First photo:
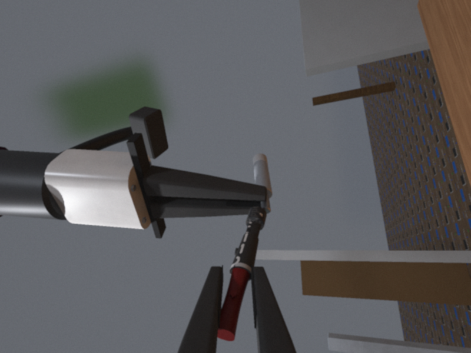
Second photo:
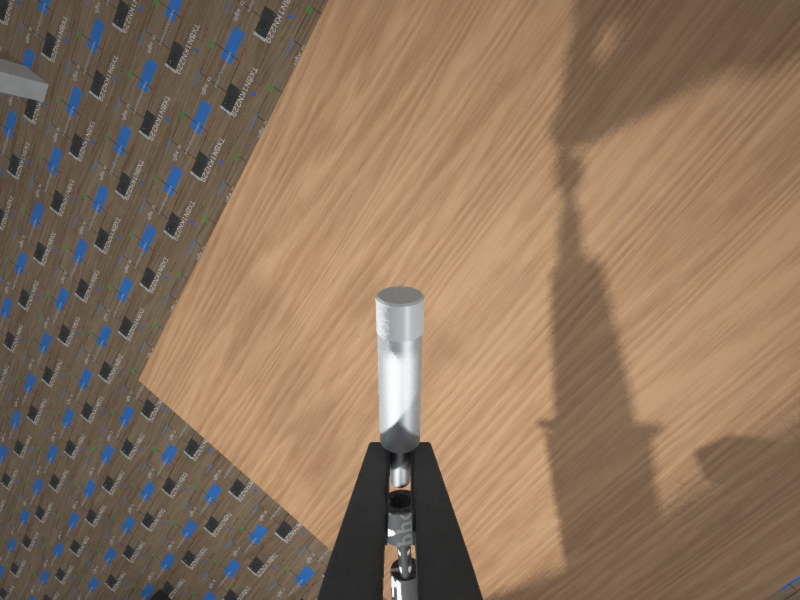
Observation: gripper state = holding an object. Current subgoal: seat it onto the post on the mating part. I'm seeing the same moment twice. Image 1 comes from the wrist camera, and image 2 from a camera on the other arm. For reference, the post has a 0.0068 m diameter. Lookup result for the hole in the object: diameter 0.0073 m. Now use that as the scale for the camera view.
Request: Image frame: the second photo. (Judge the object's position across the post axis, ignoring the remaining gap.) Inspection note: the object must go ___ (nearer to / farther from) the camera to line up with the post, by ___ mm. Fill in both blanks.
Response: Farther from, 6.3 mm

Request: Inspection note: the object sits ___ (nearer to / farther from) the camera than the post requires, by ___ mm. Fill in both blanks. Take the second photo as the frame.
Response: Nearer to, 6.3 mm

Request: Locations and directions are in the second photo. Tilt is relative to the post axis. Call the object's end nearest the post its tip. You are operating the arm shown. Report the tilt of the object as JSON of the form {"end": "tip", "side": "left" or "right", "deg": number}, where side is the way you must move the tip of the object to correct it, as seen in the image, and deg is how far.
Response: {"end": "tip", "side": "right", "deg": 4}

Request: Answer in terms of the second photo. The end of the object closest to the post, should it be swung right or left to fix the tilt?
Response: It should be swung right.

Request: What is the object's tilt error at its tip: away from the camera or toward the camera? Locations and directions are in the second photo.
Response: The tip is off by 14° away from the camera.

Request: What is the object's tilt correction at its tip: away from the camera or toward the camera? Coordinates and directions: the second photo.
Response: The tip needs 14° toward the camera.
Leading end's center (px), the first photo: (258, 213)
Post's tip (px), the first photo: (266, 211)
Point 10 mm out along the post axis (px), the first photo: (267, 221)
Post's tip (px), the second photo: (400, 481)
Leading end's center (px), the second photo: (400, 501)
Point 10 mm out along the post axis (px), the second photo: (400, 502)
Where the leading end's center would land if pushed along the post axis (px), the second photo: (400, 497)
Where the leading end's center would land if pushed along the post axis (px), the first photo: (257, 211)
